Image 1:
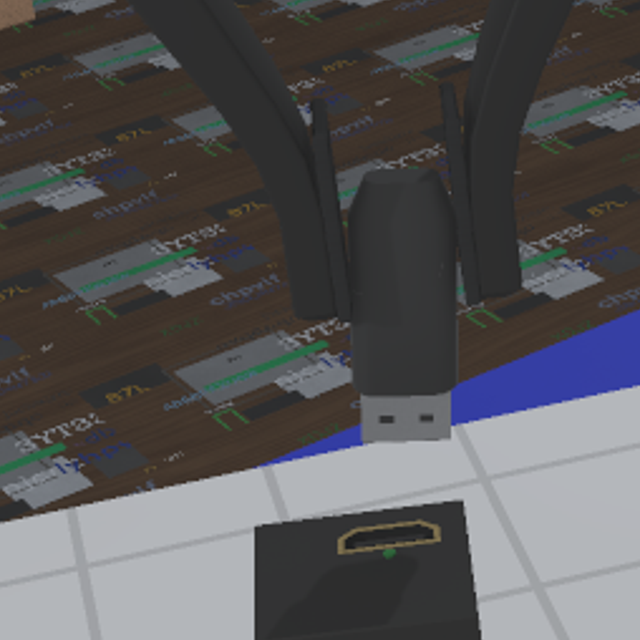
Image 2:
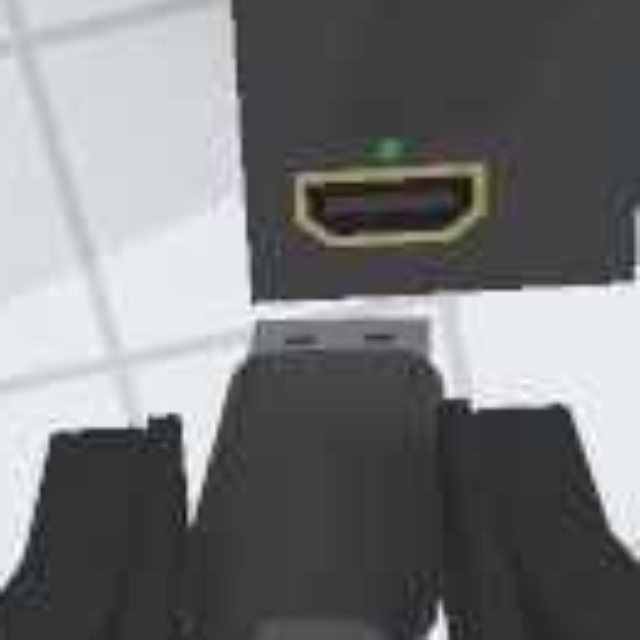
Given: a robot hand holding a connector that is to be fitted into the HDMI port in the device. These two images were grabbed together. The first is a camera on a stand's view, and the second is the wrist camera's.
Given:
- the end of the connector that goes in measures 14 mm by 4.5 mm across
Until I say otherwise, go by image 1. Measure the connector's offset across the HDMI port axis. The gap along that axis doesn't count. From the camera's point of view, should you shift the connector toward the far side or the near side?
The near side
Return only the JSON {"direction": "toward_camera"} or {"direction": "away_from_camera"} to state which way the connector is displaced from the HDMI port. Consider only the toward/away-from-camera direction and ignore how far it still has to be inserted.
{"direction": "away_from_camera"}
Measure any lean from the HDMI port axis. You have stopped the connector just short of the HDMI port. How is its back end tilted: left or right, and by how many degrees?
Right, 6°
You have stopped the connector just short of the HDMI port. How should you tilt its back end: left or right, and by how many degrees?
Left, 6°
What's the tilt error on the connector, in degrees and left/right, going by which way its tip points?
6° left
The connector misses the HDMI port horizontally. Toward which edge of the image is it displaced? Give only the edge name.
right
